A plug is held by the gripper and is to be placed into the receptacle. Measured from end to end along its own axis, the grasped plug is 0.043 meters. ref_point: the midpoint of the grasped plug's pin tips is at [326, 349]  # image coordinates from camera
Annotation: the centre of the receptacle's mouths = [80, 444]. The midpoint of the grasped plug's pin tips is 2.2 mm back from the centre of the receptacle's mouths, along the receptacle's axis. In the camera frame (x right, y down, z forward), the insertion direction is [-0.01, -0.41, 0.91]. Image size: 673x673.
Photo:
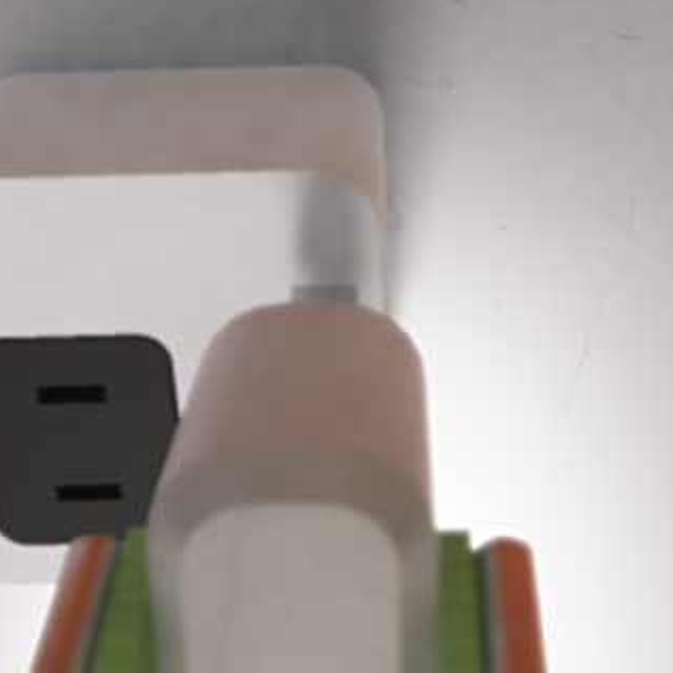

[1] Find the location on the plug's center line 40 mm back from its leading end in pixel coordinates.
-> [297, 629]
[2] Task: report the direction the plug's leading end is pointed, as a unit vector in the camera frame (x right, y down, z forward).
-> [-0.02, -0.30, 0.95]
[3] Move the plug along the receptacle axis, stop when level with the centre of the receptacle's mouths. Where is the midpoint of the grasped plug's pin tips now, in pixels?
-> [327, 337]
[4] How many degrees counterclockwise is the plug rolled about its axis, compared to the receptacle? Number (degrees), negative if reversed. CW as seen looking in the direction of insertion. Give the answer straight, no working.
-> -1
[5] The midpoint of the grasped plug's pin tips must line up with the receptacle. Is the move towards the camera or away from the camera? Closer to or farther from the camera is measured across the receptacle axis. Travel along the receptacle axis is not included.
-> Away
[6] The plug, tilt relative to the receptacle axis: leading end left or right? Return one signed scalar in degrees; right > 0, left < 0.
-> 1
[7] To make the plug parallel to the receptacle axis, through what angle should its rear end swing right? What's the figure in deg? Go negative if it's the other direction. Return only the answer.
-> 1
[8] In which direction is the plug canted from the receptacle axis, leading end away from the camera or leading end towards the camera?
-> Away
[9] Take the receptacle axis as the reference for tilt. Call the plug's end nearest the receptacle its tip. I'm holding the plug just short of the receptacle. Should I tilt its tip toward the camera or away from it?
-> Toward the camera.
